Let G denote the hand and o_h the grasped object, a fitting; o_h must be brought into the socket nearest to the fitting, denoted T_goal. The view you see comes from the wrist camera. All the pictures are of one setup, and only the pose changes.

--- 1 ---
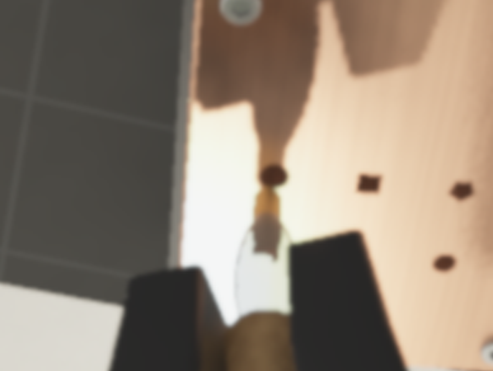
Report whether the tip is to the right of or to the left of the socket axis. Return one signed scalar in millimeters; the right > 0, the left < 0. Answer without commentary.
-1
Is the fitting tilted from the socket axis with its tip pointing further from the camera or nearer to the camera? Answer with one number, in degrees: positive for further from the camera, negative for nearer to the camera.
3
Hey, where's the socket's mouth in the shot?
[274, 176]
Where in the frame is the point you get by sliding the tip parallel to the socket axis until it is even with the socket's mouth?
[267, 190]
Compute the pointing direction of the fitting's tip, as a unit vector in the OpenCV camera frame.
[-0.02, -0.66, 0.75]

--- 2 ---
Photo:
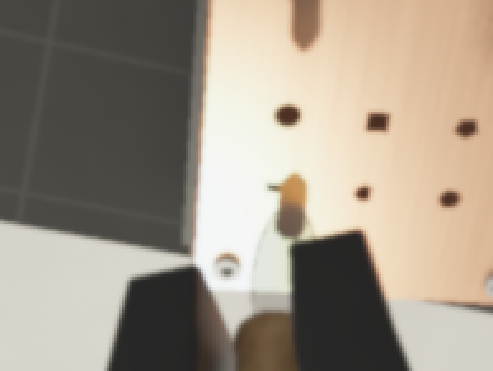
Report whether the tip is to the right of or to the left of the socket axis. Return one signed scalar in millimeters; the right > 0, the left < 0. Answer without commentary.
1
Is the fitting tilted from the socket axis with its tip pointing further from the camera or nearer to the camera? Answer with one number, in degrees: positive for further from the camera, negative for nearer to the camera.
1
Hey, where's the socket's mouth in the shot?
[287, 115]
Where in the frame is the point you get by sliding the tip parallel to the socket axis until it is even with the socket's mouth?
[292, 120]
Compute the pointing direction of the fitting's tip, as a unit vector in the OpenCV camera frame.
[0.06, -0.71, 0.70]

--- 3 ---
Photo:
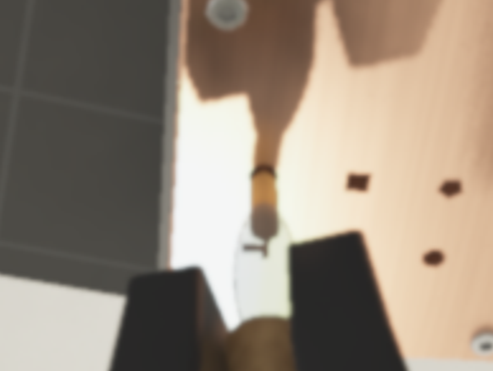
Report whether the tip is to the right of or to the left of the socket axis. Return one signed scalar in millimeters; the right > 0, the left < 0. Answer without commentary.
0
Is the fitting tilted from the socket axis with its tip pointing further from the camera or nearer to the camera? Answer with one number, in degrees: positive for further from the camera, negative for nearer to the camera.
0
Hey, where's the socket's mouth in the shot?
[263, 176]
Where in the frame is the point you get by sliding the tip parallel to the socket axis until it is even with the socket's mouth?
[263, 176]
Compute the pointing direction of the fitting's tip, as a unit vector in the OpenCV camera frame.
[-0.04, -0.73, 0.69]

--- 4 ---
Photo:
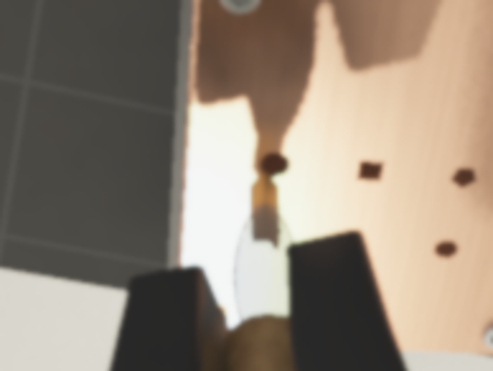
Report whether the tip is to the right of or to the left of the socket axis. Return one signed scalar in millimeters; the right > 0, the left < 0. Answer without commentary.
-2
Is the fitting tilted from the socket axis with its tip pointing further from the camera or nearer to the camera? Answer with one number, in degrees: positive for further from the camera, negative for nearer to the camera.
0
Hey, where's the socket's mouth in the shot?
[275, 164]
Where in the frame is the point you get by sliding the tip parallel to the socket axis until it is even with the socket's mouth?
[264, 178]
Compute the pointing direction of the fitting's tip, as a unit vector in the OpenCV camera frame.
[-0.04, -0.72, 0.70]
